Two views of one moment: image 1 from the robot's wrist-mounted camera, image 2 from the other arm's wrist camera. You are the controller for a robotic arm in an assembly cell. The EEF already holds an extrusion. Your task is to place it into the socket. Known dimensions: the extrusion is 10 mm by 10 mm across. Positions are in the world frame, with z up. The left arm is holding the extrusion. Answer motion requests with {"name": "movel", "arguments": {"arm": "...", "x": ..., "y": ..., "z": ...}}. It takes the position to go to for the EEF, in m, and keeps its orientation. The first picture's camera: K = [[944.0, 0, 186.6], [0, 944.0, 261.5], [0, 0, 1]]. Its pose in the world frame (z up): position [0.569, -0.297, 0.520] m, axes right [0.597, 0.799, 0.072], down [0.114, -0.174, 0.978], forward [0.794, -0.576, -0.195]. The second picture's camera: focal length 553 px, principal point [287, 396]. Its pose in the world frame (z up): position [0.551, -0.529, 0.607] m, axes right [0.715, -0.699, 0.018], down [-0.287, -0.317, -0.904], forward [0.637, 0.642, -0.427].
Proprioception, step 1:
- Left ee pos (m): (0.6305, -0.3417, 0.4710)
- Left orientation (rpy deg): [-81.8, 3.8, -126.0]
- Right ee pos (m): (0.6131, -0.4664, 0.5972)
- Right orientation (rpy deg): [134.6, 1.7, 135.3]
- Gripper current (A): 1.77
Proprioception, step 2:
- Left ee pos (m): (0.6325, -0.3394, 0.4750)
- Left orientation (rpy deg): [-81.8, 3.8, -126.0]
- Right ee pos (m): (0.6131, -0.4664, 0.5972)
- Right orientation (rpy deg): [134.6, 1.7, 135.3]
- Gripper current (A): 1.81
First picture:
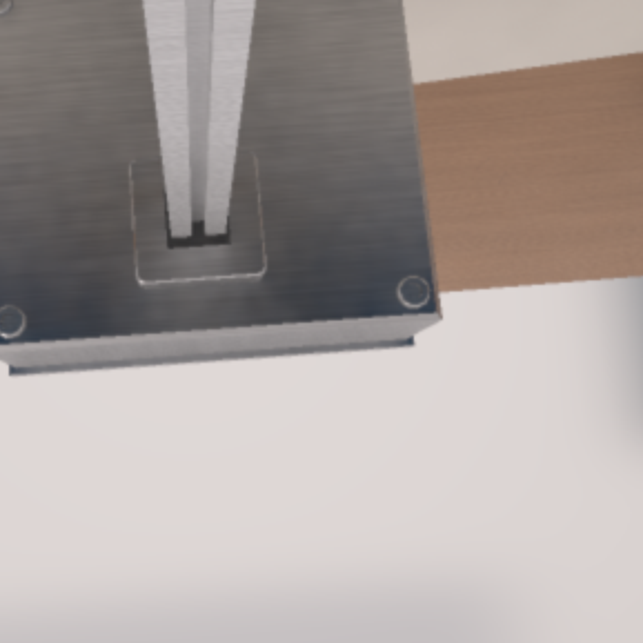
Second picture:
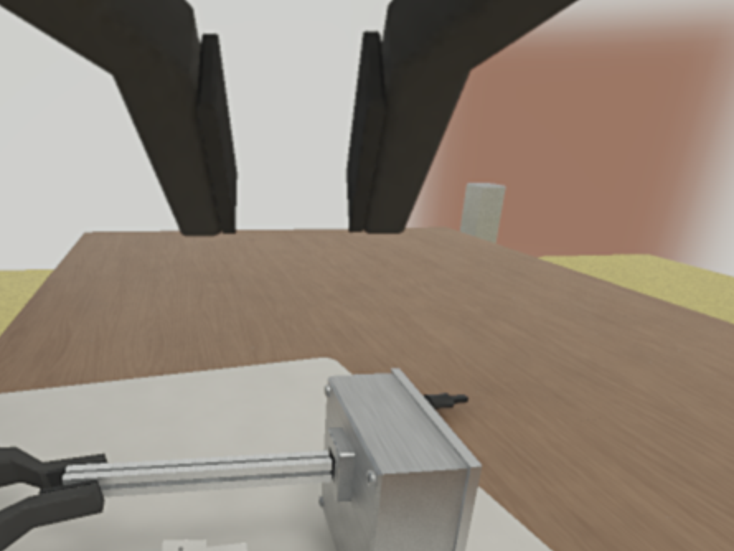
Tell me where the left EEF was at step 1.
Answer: (0.6305, -0.3417, 0.4710)

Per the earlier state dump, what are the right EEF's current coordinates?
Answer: (0.6131, -0.4664, 0.5972)

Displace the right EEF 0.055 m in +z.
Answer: {"name": "movel", "arguments": {"arm": "right", "x": 0.6131, "y": -0.4664, "z": 0.6522}}

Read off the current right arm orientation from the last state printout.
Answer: [134.6, 1.7, 135.3]
